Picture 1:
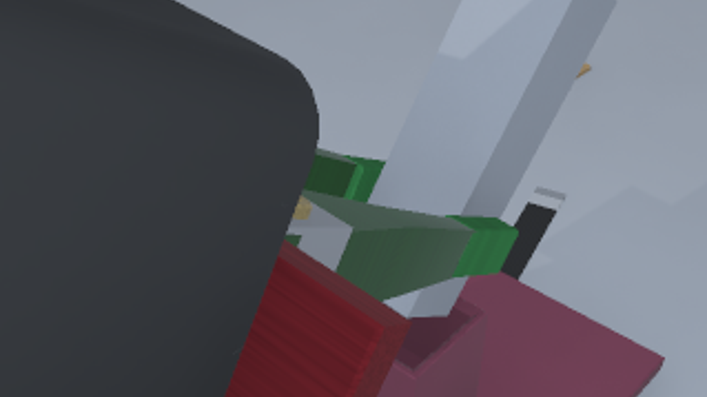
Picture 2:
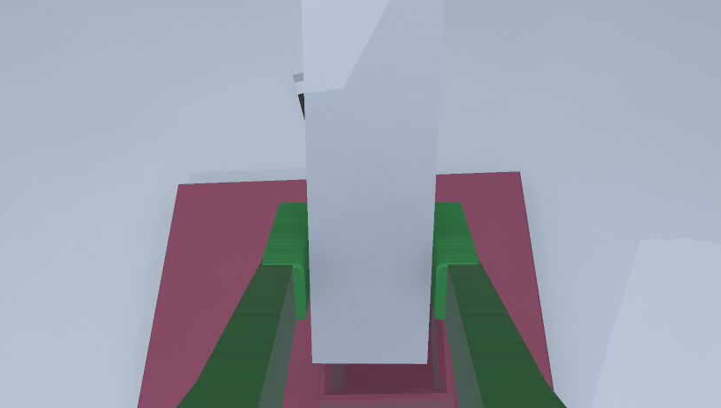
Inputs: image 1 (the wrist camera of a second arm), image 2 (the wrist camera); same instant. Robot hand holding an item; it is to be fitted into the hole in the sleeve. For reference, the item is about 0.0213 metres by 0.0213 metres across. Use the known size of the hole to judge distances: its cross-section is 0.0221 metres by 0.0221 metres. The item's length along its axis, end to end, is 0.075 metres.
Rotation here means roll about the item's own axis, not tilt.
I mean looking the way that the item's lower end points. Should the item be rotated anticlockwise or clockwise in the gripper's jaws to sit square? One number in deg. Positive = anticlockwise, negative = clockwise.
-0.3
